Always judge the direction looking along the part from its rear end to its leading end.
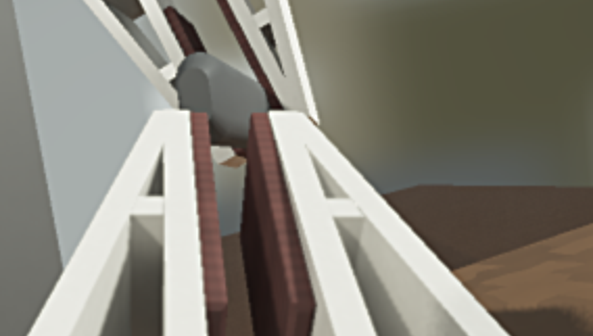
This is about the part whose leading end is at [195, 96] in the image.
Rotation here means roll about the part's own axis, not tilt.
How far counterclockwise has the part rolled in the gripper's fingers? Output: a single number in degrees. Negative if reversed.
20
